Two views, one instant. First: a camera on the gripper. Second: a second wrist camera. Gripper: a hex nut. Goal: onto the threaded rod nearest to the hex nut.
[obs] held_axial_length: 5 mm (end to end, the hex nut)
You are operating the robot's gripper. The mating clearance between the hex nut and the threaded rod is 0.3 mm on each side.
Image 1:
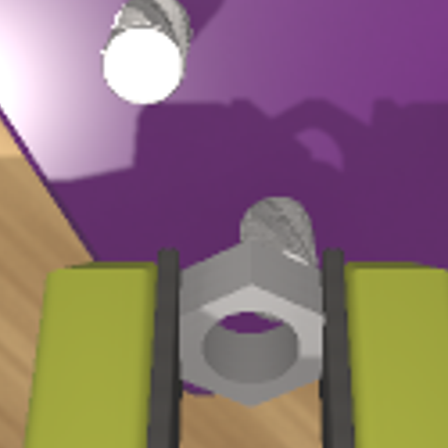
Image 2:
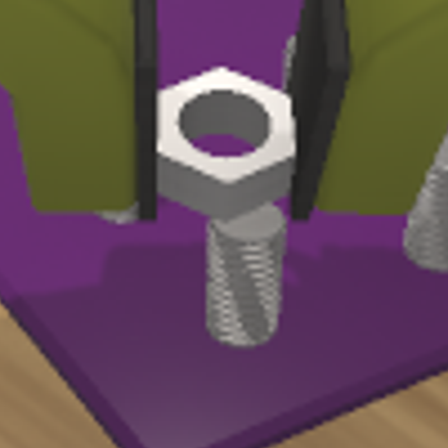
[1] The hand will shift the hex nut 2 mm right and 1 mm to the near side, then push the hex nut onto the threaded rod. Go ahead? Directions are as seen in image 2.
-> Not yet. Tilt the hex nut's tail end 16° to the far side, pivoting on its leading end. Then make that move, and push it straight on.
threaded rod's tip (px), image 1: x=279, y=286
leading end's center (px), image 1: x=250, y=298
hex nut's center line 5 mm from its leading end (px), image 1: x=251, y=347
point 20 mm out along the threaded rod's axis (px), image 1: x=285, y=422
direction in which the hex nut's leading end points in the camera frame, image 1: [-0.01, -0.56, 0.83]
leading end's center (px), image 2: x=220, y=166
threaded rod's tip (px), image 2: x=247, y=217
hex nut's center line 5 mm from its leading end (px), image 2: x=224, y=123
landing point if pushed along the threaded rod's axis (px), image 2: x=219, y=210
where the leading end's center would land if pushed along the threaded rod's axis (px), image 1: x=250, y=274
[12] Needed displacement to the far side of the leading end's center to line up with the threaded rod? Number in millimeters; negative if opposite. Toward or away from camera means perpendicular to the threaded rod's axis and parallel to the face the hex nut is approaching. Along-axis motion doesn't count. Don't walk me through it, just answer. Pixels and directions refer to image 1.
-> 1
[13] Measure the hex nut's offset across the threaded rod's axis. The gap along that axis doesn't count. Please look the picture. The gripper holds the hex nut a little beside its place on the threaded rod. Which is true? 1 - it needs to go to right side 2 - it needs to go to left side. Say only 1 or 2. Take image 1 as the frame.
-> 1
